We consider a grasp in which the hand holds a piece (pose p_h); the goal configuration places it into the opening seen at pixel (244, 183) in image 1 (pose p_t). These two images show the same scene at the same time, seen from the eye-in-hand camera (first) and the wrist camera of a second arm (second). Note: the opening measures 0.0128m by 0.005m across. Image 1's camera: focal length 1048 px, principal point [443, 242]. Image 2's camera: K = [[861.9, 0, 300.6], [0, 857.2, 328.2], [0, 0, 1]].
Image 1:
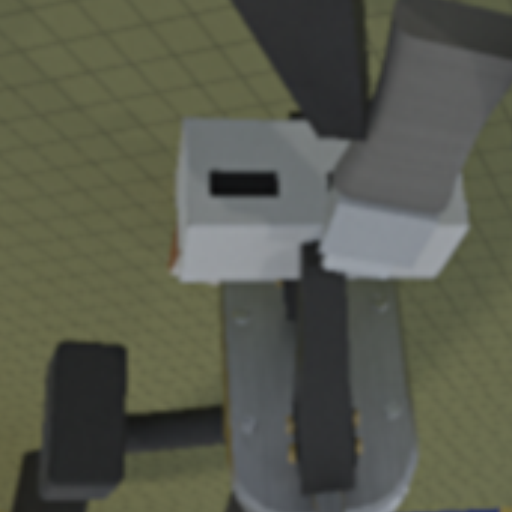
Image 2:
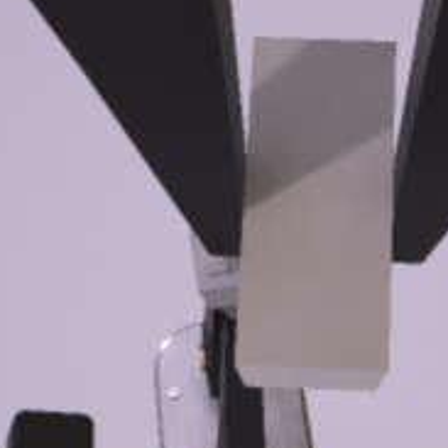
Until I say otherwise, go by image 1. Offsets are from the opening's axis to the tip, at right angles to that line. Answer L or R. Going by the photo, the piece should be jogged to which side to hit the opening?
L

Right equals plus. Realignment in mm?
-25 mm

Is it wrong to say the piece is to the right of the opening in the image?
No

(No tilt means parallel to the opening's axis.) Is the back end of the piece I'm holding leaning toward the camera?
No.

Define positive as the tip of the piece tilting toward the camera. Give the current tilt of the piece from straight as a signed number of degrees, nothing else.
3

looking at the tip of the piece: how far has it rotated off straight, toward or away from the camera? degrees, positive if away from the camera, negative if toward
-3°

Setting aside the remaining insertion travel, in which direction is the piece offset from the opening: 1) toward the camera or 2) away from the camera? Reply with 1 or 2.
1

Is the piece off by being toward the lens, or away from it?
Toward the lens, 10 mm.

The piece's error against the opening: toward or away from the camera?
Toward

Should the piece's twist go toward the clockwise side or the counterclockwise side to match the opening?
counterclockwise

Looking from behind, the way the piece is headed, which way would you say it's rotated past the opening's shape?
Clockwise.
